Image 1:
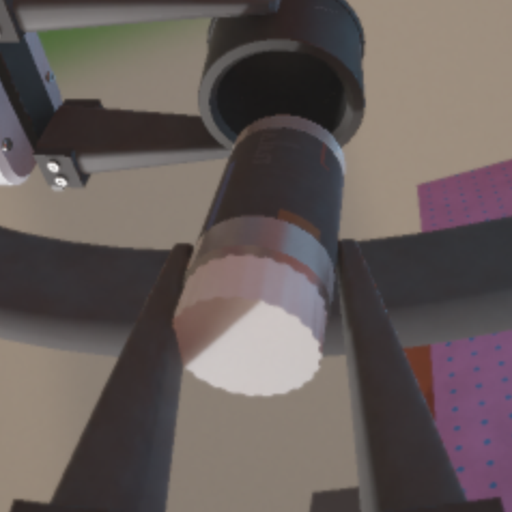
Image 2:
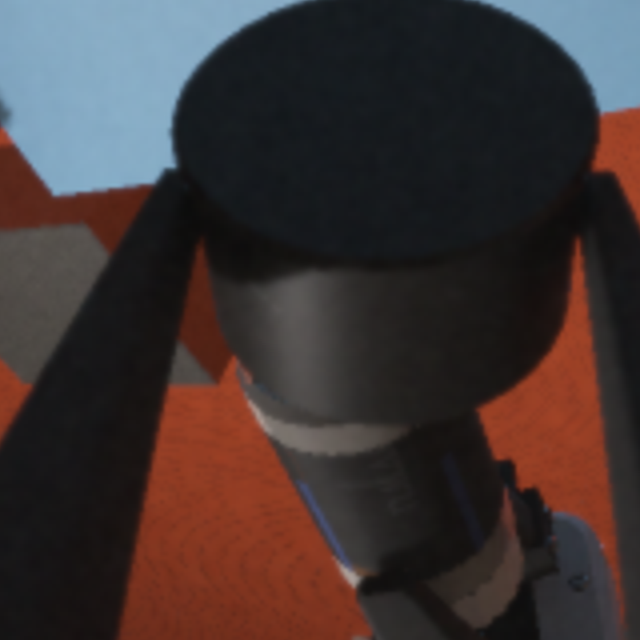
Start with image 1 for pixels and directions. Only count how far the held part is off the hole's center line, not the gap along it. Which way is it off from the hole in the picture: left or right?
Right
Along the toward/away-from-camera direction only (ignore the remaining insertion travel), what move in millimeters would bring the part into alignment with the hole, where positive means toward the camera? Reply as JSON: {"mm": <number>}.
{"mm": 8.4}
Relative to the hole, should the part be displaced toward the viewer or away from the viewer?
Toward the viewer
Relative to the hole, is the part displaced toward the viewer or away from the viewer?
Away from the viewer
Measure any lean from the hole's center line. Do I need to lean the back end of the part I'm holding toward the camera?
No.
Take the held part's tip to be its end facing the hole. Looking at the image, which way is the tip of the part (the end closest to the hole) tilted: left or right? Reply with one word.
right
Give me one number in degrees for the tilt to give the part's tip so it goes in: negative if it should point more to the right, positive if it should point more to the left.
+6°
